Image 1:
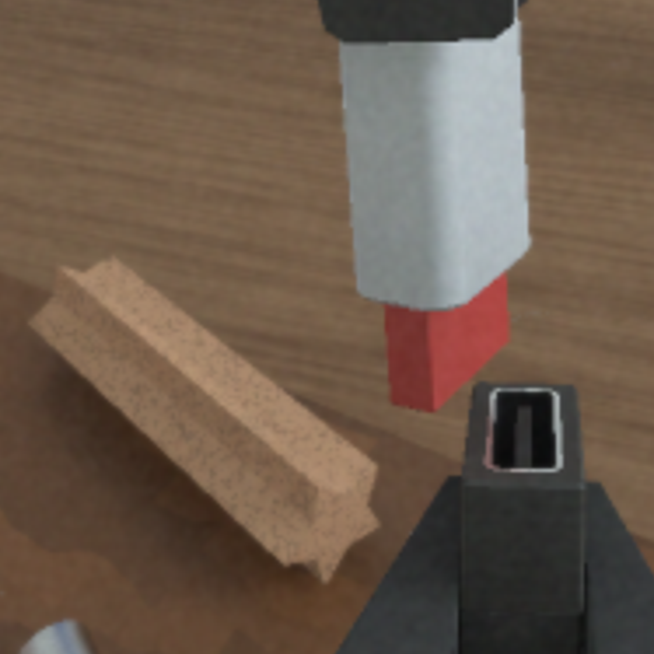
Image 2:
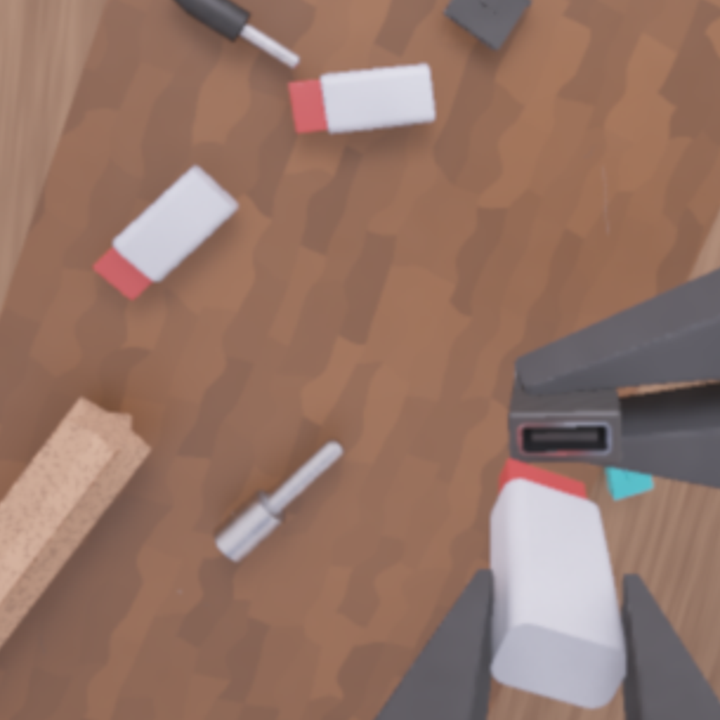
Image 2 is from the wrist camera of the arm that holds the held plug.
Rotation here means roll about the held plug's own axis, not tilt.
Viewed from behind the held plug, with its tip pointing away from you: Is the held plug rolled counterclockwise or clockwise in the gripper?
Clockwise
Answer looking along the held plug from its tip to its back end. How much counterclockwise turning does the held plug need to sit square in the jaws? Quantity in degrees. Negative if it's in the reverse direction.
-22
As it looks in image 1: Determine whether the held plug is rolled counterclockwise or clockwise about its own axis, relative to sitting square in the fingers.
Clockwise
